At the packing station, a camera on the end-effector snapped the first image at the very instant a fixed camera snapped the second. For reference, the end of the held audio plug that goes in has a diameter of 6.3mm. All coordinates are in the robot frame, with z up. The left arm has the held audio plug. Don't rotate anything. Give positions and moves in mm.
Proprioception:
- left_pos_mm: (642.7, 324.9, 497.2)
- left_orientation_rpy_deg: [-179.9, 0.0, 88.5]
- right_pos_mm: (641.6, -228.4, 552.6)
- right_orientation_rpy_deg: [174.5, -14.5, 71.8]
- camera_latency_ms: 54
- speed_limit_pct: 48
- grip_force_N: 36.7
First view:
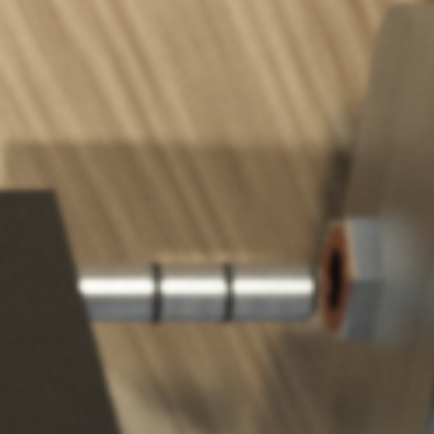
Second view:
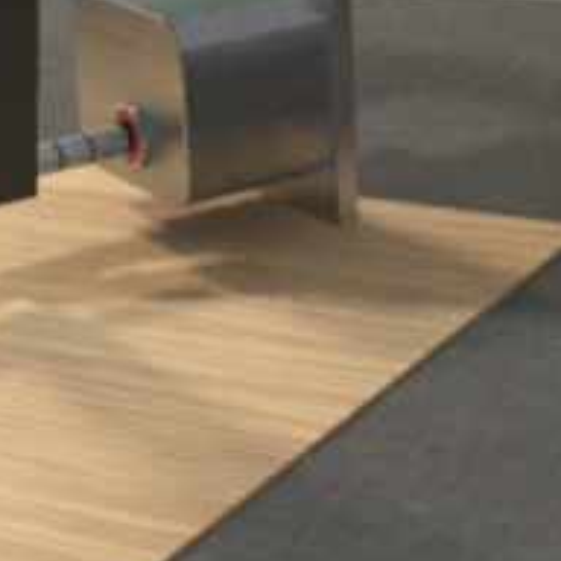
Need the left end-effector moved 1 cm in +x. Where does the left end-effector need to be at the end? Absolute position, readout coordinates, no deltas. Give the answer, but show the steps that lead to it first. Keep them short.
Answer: Now at (642.7, 324.9, 497.2)
Move by (10.0, 0.0, 0.0)
x: 642.7 + 10.0 = 652.7
y: 324.9 + 0.0 = 324.9
z: 497.2 + 0.0 = 497.2
So: (652.7, 324.9, 497.2)
